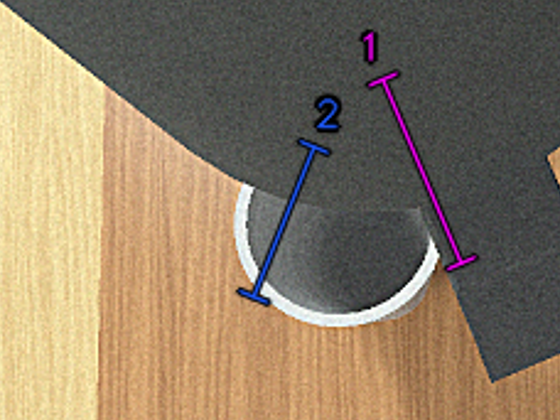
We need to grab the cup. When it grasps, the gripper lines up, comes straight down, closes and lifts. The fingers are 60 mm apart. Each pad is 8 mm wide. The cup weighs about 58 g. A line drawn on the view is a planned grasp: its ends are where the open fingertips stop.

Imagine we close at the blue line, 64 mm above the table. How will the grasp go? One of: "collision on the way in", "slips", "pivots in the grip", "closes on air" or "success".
slips
